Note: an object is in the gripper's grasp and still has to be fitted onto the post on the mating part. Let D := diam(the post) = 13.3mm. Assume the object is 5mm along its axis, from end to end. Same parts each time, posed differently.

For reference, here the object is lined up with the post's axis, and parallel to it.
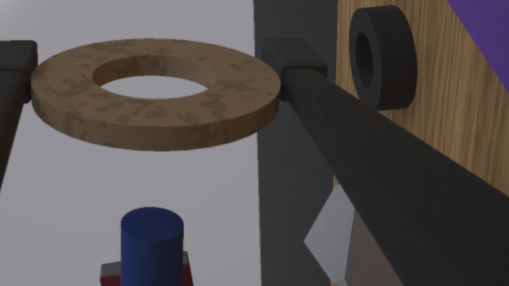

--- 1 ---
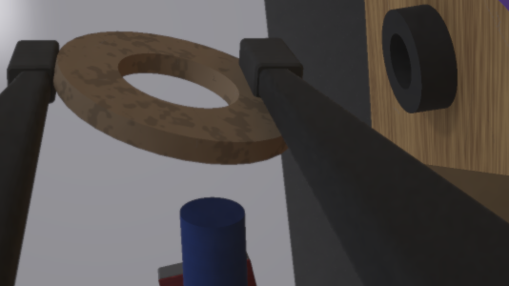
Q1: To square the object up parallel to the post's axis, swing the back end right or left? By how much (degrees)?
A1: Left, 16°

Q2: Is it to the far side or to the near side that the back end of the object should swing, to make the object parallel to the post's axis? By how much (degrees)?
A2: Far side, 6°
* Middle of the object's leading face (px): (172, 99)

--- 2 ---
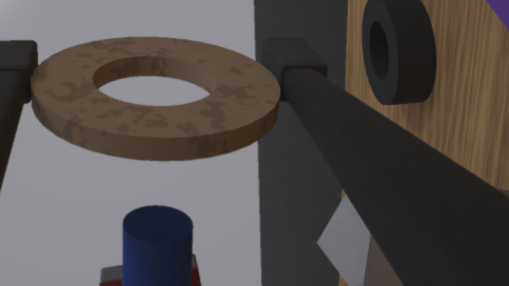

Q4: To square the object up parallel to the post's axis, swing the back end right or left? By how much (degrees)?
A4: Left, 1°

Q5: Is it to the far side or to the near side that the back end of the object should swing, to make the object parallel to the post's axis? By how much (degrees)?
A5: Far side, 3°
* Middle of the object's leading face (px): (153, 100)

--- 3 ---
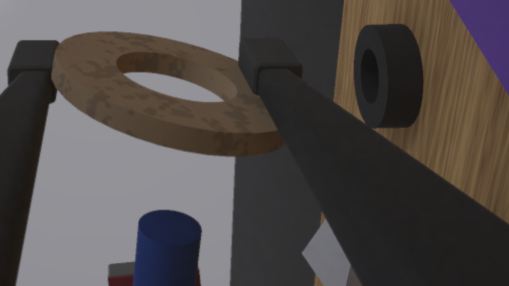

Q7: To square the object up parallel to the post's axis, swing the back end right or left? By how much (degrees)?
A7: Left, 9°
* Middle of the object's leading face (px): (170, 96)

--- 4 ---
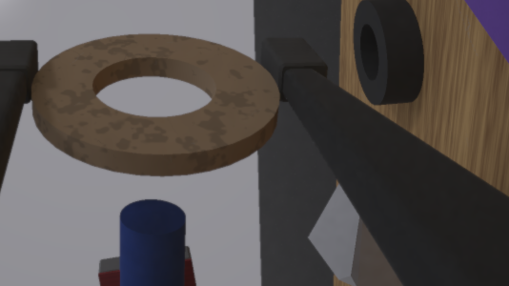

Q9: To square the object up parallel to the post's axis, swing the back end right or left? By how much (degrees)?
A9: Left, 1°

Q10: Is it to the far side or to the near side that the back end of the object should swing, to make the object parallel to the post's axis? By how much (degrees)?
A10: Far side, 7°
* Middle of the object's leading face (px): (153, 105)

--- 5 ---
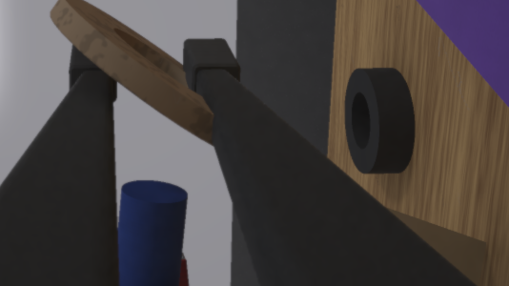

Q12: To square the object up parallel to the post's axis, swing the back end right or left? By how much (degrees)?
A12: Left, 30°
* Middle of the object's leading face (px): (150, 83)

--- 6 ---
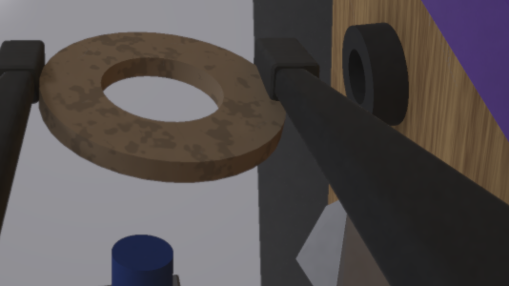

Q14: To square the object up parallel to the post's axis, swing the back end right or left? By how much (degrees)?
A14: Left, 6°

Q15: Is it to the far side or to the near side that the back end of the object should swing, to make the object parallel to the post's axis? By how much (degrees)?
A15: Far side, 9°
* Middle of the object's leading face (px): (159, 107)

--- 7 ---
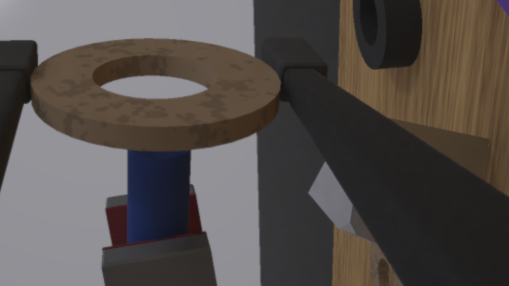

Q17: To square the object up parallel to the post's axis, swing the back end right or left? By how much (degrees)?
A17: 0°

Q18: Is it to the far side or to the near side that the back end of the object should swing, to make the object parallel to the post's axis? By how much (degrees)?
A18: 0°
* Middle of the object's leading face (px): (153, 97)
